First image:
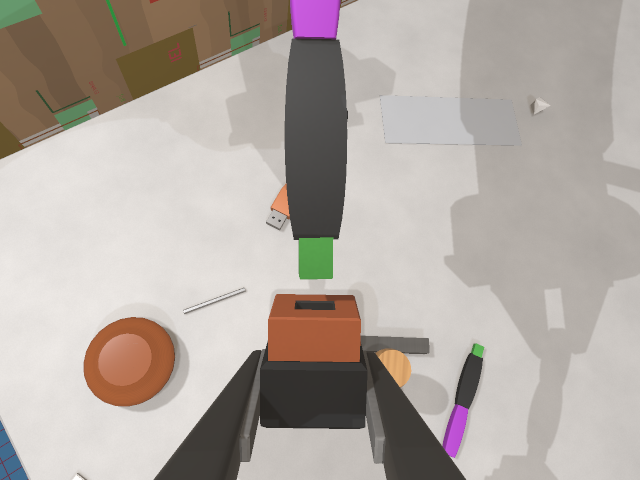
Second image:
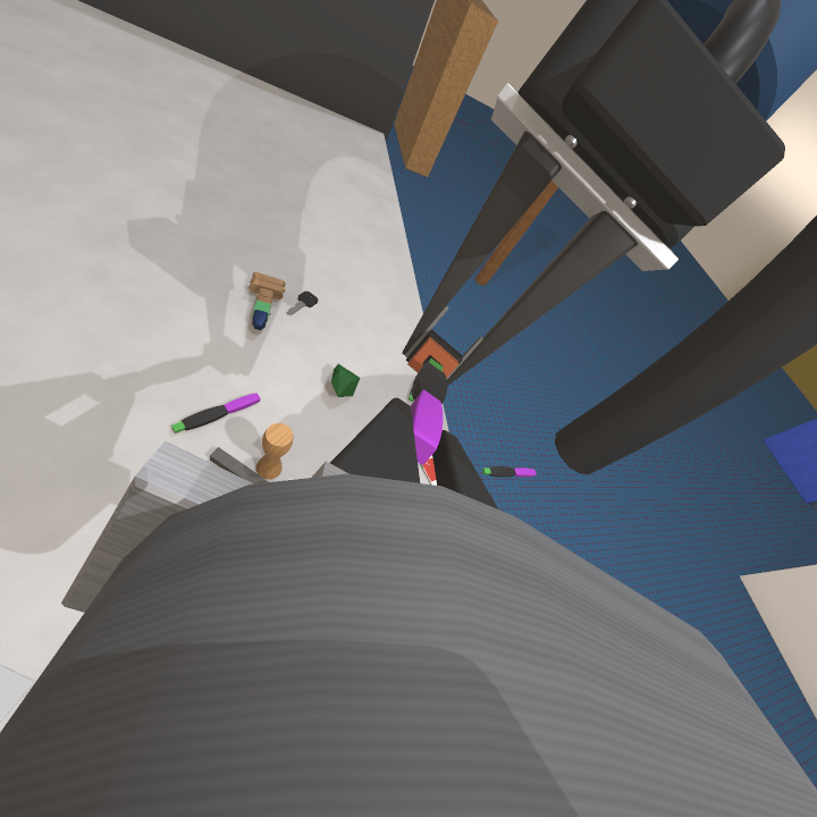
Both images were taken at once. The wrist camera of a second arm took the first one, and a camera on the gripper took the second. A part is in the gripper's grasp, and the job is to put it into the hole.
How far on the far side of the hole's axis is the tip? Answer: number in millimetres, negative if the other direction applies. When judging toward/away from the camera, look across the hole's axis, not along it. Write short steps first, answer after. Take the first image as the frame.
The first image: tip at (315, 277), hole at (314, 305)
The second image: tip at (434, 365), hole at (432, 364)
Let g be the gap along the axis, d the offset away from the first image's camera, and s the offset to the right in the first image
s ≈ 0.0 mm
In the first image it looks 5.8 mm out along the axis: 0.94 g + 0.33 d = 5.8
In the second image it looks 0.2 mm out along the axis: 0.23 g + 0.85 d - 0.47 s = 0.2
Solving: g = 6.7 mm, d = -1.6 mm
Answer: -1.6

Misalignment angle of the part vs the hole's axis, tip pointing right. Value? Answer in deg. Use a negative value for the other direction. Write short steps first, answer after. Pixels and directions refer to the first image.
Tip at (315, 277)
50 mm back along its center line: (314, 23)
If it were straight, that would be at (320, 20)
The difference has a component of 5.2 px left
At about 5.25 px/mm, that's 5.2 / 5.25 = 1.0 mm
Its tail end leans asin(1.0 / 50) = 1° that way, so its tip points right
Answer: +1

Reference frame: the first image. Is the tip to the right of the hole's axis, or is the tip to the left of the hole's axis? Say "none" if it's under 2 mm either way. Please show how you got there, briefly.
Tip at (315, 277), hole at (314, 305)
Gap along the axis ≈ 6.7 mm
Pushed straight in, it lands at (315, 307)
Its miss has a component of 0.1 px right
Scale that way ≈ 4.67 px/mm
Offset = 0.1 / 4.67 = 0.0 mm
Answer: none

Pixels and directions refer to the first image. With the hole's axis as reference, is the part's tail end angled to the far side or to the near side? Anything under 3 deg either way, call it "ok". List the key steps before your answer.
Tip at (315, 277)
50 mm back along its center line: (314, 23)
If it were straight, that would be at (320, 20)
The difference has a component of 2.7 px to the far side
At about 1.58 px/mm, that's 2.7 / 1.58 = 1.7 mm
Its tail end leans asin(1.7 / 50) = 2° that way, so its tip points to the near side
Answer: ok
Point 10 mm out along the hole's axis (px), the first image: (315, 260)
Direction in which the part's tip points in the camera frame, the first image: [0.00, 0.99, 0.15]
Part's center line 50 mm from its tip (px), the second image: (426, 406)
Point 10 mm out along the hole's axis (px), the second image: (431, 370)
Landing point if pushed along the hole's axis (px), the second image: (434, 362)
